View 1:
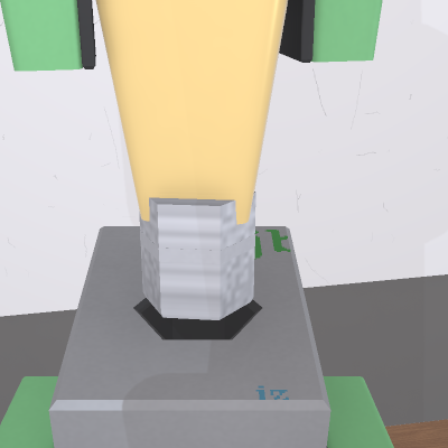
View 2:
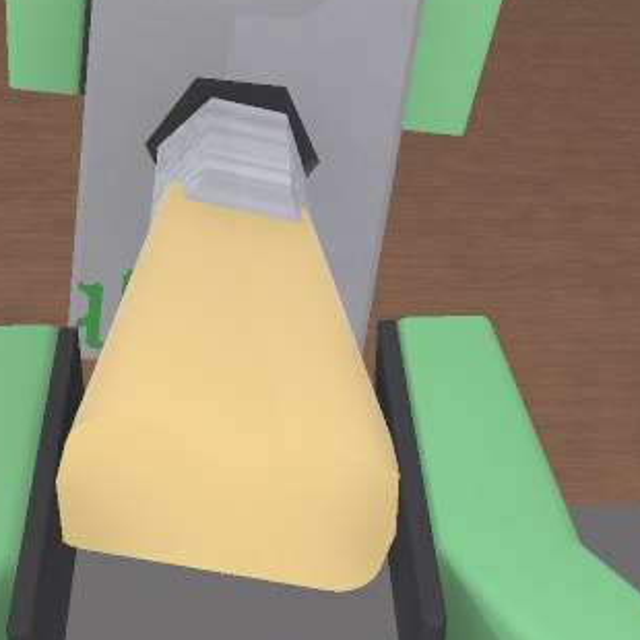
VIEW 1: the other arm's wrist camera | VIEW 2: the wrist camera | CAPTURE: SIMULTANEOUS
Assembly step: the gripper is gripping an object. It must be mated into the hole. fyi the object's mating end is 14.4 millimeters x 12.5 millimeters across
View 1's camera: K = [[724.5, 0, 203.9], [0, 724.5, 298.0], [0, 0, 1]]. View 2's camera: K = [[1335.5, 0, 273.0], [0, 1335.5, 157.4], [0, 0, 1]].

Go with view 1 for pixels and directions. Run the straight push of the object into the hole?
Not yet. Tilt the object's back end 8° nearer to the camera, pivoting on its tip. Twist it 8° anticlockwise, as seen from its back end. Then slide it straight in.
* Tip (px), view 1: (197, 299)
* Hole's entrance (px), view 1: (198, 307)
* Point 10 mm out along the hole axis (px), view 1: (197, 238)
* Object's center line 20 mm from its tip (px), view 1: (195, 144)
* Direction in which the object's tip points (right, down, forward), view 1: [0.01, 0.92, 0.40]
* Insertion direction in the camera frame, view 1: [0.00, 0.85, 0.52]
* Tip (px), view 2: (232, 158)
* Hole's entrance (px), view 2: (232, 153)
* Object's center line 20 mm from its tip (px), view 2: (231, 284)
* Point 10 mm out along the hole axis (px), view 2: (232, 197)
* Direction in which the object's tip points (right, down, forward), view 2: [-0.02, -0.52, 0.86]
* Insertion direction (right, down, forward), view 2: [-0.03, -0.40, 0.92]
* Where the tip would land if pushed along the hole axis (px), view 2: (232, 153)
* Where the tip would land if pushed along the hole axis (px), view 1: (197, 307)
